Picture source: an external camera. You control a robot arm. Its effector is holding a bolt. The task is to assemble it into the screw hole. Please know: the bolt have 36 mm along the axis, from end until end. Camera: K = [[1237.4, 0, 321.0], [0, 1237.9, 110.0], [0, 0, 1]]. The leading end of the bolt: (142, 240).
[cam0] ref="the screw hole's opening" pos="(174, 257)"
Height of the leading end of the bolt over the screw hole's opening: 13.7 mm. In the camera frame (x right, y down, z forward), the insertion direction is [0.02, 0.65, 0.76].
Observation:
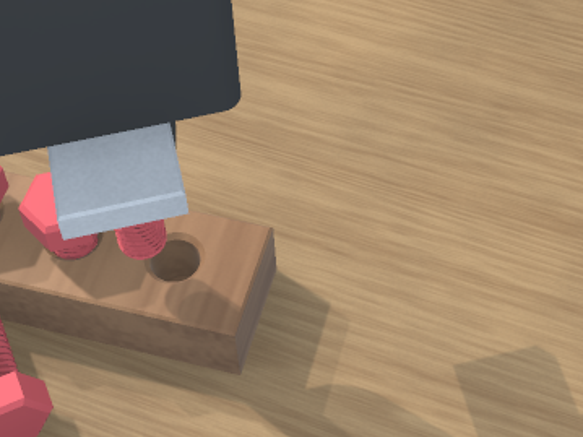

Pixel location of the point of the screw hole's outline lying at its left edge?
(149, 263)

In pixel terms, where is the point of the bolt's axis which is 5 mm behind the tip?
(140, 228)

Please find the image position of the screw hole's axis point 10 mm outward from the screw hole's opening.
(170, 235)

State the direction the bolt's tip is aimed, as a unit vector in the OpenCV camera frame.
[0.02, 0.64, 0.77]

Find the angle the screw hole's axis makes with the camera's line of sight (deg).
34.3

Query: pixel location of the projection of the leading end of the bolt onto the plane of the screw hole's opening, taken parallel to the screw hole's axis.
(149, 271)

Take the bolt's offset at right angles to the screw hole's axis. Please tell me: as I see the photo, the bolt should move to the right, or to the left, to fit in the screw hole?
To the right

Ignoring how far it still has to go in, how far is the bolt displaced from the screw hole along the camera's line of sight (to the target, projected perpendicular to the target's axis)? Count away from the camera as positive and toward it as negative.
-2 mm

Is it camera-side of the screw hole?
Yes.

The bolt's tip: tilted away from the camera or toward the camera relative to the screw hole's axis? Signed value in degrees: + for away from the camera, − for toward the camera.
0.7

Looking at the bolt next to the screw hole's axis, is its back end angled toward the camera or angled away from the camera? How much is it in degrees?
0.7 degrees toward
